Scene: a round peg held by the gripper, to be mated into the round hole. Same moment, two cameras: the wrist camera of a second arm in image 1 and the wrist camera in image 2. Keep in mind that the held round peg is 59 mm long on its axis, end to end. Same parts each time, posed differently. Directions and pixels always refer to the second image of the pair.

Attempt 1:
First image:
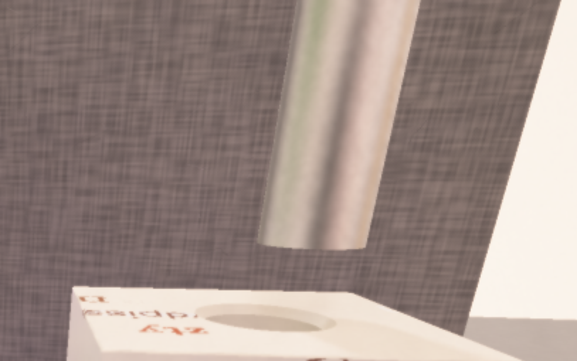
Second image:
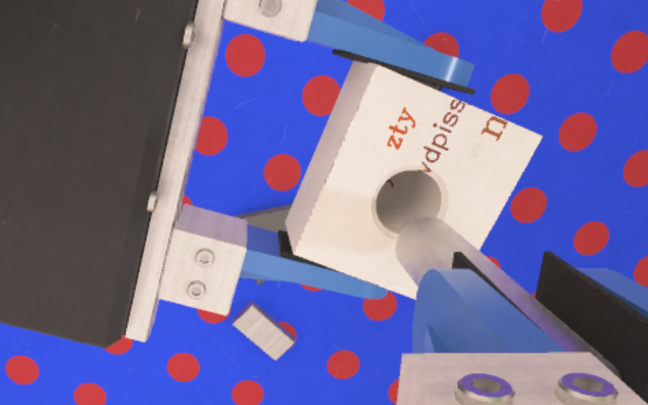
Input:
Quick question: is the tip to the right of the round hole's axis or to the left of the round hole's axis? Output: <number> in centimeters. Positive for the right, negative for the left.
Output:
0.17
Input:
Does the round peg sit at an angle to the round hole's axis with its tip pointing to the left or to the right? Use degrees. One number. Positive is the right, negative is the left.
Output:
-1
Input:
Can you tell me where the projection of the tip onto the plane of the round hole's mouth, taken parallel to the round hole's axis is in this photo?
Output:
(414, 234)
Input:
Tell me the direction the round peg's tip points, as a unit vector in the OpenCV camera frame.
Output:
[-0.03, -0.41, 0.91]
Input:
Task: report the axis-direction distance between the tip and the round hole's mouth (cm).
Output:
0.83

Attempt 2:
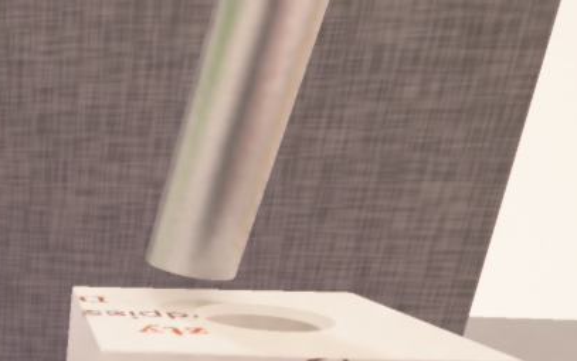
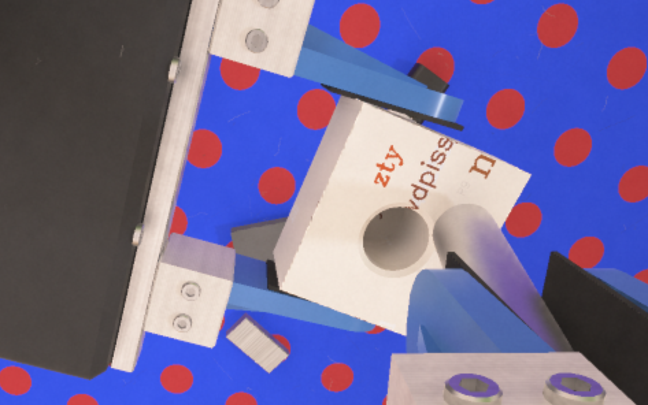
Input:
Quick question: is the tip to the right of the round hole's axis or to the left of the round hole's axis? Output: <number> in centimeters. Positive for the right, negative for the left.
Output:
1.18
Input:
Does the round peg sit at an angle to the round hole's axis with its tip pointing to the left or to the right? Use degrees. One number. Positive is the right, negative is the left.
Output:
8
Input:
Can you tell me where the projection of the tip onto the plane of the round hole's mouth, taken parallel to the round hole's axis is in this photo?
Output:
(456, 226)
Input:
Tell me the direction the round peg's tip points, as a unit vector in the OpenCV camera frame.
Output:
[0.13, -0.48, 0.87]
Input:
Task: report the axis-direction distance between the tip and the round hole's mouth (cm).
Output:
0.45

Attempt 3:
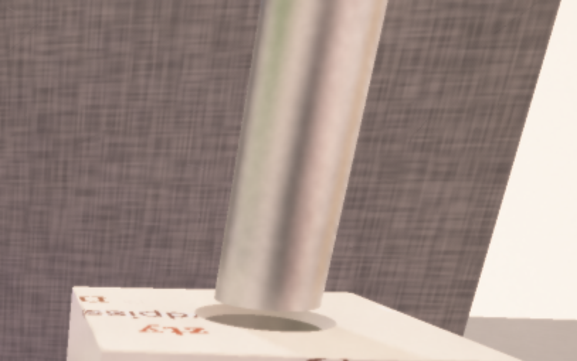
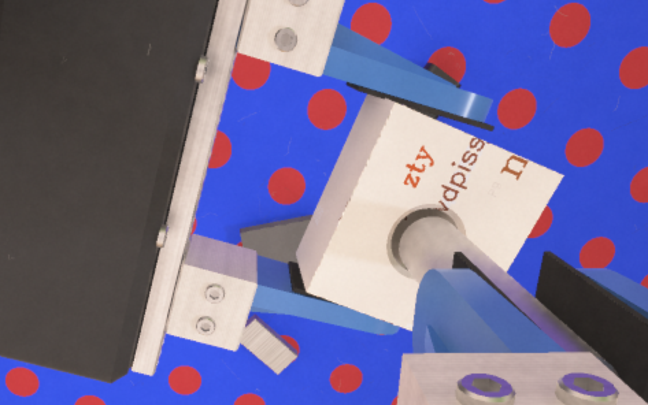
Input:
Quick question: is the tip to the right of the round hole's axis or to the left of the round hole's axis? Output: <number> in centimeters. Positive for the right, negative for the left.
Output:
0.00
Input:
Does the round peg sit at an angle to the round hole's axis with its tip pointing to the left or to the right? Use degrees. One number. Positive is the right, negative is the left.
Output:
0
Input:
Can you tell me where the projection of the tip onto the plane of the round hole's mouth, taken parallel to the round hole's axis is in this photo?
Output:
(426, 243)
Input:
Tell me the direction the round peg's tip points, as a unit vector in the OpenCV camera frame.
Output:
[-0.02, -0.41, 0.91]
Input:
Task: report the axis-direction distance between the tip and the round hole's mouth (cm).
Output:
0.19
